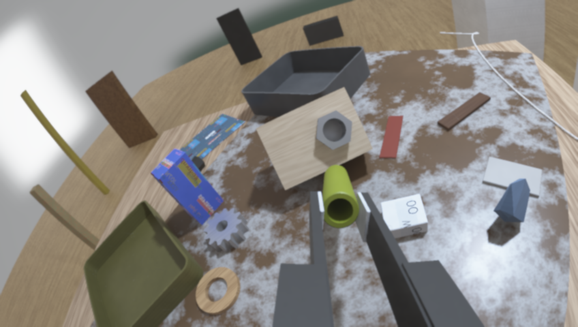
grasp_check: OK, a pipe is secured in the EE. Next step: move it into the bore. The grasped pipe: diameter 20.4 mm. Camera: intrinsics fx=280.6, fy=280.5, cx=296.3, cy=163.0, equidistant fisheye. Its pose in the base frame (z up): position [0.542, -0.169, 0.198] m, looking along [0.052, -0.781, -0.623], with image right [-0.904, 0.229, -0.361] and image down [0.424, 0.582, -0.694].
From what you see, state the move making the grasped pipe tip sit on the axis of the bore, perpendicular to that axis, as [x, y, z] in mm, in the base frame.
[-16.2, -21.4, 30.5]
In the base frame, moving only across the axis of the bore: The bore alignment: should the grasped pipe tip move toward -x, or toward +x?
-x
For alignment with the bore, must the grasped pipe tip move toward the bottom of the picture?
No
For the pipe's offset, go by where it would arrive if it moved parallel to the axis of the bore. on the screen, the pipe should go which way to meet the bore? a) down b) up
b
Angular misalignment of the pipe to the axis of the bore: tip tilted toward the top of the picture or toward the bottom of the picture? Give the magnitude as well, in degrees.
3° up
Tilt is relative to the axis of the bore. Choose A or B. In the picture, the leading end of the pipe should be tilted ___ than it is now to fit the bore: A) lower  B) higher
A
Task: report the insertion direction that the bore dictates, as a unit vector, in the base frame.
[0.00, -0.82, -0.57]
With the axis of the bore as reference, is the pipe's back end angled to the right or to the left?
Left
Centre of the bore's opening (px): (334, 129)
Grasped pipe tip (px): (336, 176)
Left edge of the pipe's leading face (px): (324, 176)
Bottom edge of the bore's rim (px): (334, 141)
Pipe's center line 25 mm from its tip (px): (336, 182)
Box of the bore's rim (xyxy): [322, 118, 346, 141]
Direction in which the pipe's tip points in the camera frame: [0.12, -0.14, 0.98]
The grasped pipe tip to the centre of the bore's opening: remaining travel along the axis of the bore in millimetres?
Can't tell exactly when looking along the axis: about 0 to 17 mm. A look from the side would help.
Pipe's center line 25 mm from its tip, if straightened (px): (339, 180)
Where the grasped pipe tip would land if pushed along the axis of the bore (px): (335, 175)
